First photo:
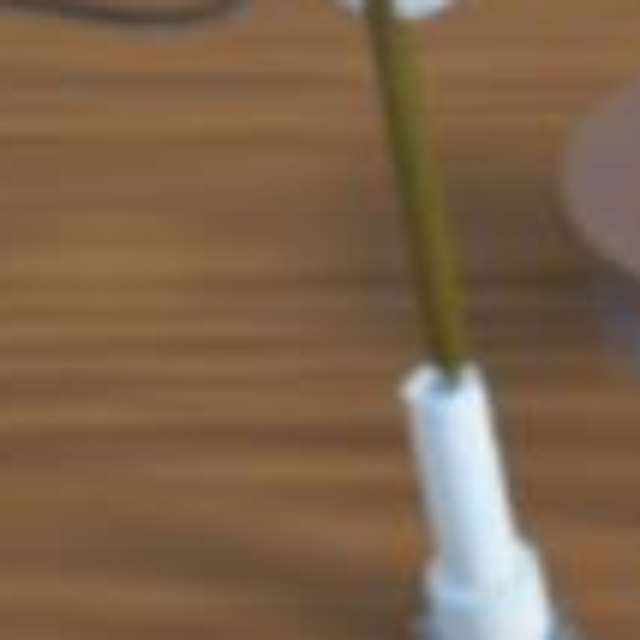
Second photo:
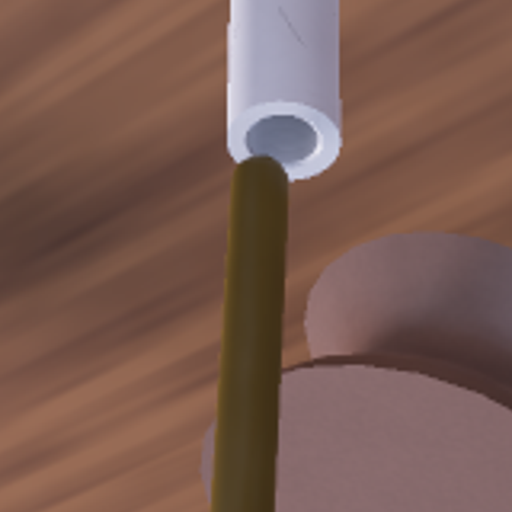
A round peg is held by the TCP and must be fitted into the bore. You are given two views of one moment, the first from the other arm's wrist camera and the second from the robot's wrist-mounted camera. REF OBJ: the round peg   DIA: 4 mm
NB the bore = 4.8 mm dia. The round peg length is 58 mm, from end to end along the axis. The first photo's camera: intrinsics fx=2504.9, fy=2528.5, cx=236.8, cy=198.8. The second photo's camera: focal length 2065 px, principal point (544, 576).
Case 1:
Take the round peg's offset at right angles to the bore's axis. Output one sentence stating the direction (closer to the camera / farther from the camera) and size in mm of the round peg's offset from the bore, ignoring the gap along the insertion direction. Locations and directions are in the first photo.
The round peg is 1.0 mm closer to the camera.

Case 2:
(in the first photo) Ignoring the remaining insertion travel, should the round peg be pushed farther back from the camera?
Yes.

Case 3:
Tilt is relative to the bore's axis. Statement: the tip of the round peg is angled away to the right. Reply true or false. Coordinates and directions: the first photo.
false

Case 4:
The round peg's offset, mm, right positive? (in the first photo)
1.3 mm
